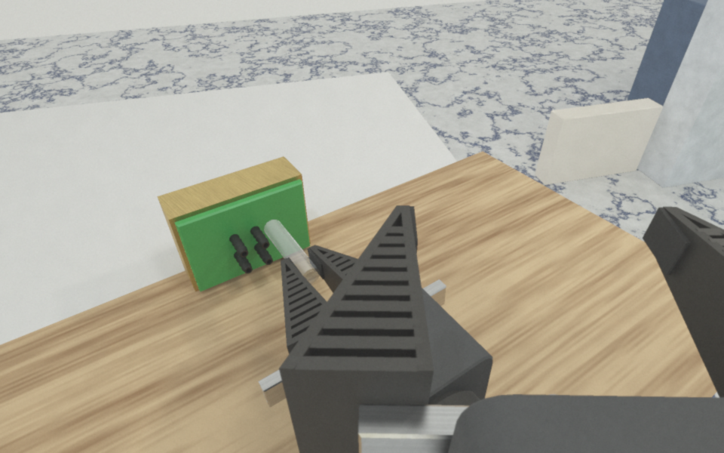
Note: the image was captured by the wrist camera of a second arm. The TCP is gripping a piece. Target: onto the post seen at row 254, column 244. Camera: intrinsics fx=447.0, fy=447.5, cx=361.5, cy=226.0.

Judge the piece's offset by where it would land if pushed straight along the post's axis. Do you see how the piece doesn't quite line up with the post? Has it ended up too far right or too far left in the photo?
It's ended up too far right.
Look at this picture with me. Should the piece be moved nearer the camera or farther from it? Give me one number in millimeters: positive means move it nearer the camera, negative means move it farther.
-7.2 mm
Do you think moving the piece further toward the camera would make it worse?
Yes
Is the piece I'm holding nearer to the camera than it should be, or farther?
It's nearer than it should be.
